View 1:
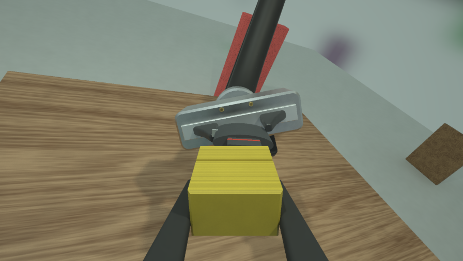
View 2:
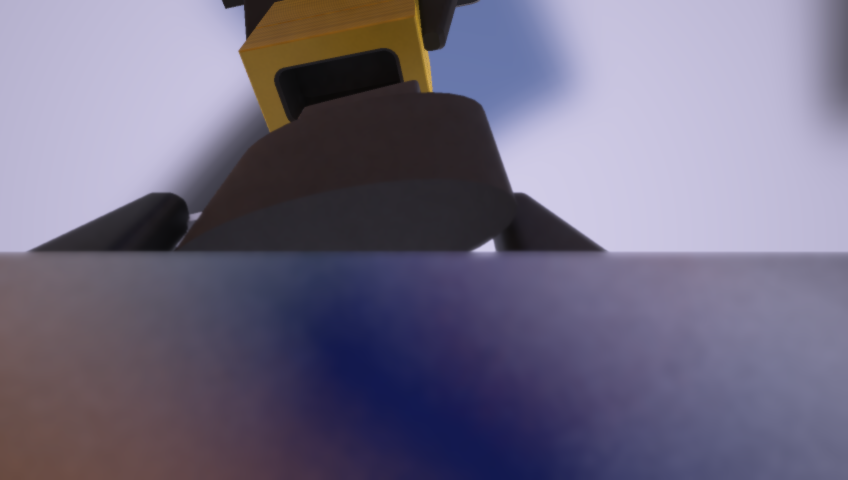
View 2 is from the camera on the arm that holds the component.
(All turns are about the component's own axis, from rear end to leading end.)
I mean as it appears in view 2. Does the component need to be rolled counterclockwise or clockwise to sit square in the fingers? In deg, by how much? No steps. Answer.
14° clockwise
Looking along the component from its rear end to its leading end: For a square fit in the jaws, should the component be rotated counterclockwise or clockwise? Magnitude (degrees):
14° clockwise
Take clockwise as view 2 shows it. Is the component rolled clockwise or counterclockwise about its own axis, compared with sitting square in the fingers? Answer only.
Counterclockwise
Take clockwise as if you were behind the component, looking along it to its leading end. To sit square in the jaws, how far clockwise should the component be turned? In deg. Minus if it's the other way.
14
